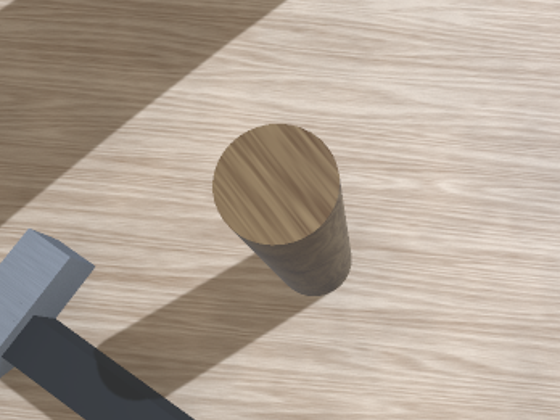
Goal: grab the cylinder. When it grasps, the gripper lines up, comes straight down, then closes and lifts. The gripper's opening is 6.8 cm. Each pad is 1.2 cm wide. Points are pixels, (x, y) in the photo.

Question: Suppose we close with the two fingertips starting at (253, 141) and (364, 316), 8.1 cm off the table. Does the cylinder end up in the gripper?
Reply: Yes
